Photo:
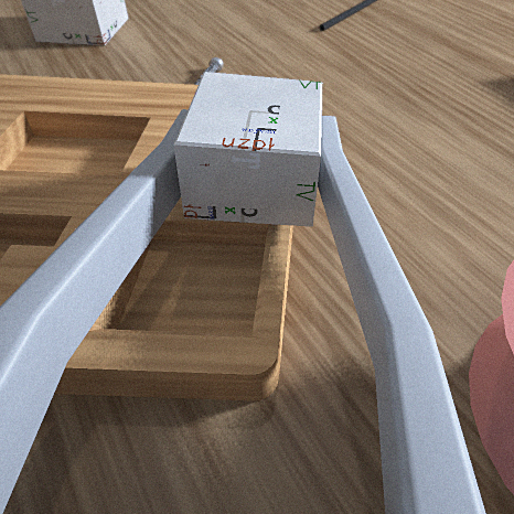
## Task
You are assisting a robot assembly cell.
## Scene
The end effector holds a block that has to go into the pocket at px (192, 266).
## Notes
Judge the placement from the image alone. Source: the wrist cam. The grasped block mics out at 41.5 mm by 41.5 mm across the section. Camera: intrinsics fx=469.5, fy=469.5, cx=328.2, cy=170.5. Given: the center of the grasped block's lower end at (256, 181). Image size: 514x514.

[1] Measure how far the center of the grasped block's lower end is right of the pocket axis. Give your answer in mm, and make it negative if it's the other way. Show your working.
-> Leading end at (256, 181), pocket at (192, 266)
Gap along the axis ≈ 6.3 mm
Pushed straight in, it lands at (257, 194)
Its miss has a component of 72.6 px right
Scale that way ≈ 3.02 px/mm
Offset = 72.6 / 3.02 = 24.0 mm
Answer: +24.0
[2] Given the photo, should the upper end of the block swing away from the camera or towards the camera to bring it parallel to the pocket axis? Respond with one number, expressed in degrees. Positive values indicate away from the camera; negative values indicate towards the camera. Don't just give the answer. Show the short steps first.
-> If it were straight, the block would be seen about 48° from end-on
It's seen about 48° from end-on
Its upper end leans 48 - 48 = 0°
Answer: 0
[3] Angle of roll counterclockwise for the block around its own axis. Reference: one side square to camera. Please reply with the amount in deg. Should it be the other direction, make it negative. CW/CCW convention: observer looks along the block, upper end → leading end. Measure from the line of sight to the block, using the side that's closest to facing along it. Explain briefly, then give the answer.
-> Across its leading end, its midline runs from (200, 177) to (312, 185)
Square to the camera, that would run from (199, 182) to (311, 181)
So it's rolled about 7° clockwise
Answer: -7
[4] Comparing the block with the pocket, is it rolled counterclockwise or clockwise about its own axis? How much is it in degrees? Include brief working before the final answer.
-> Across its leading end, its midline runs from (200, 177) to (312, 185)
Matched to the pocket, that would run from (200, 177) to (312, 186)
So it's rolled about 1° counterclockwise
Answer: Counterclockwise, 1°
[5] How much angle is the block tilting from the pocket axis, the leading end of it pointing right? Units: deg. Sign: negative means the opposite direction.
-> -2
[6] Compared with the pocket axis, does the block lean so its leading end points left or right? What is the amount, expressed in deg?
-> Left, 2°
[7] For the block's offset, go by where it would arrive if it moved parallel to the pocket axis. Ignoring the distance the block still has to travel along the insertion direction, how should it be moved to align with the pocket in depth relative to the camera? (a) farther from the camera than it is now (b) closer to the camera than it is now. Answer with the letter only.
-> b
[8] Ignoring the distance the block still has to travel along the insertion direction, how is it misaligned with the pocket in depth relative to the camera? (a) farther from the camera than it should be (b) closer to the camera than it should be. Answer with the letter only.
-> a
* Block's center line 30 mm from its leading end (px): (256, 111)
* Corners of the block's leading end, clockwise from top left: (210, 143), (313, 151), (310, 226), (187, 218)
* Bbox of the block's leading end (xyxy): [187, 143, 313, 226]
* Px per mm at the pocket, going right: 3.4
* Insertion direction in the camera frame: [-0.05, 0.76, 0.65]
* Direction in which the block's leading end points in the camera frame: [-0.10, 0.76, 0.65]
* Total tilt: 3°
